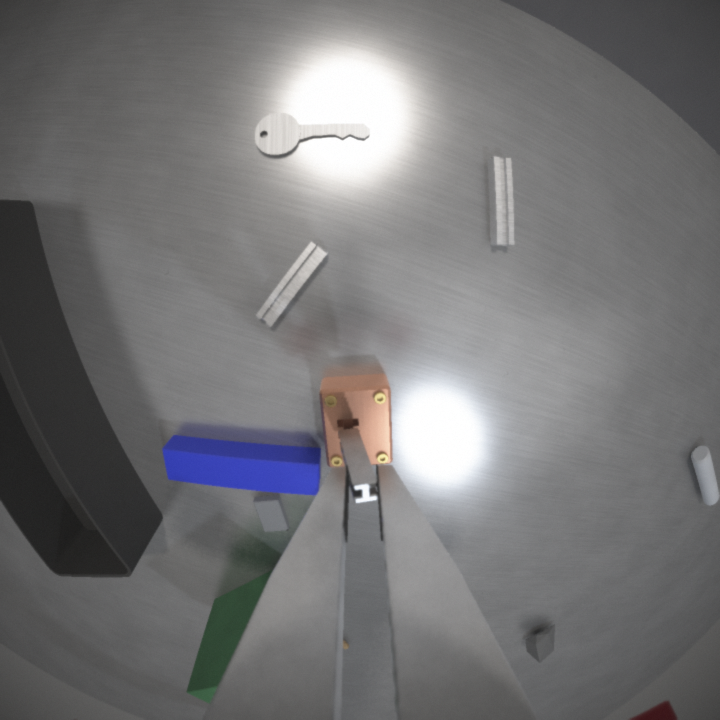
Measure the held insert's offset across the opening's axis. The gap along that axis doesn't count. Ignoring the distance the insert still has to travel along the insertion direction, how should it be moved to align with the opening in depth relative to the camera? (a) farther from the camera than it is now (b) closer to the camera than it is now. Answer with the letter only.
b

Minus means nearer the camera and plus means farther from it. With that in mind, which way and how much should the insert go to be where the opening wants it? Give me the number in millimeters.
-1.0 mm

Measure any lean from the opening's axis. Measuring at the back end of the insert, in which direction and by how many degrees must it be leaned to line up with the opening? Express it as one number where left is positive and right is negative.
+8°

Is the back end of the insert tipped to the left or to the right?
right

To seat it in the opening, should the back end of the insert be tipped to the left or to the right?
left
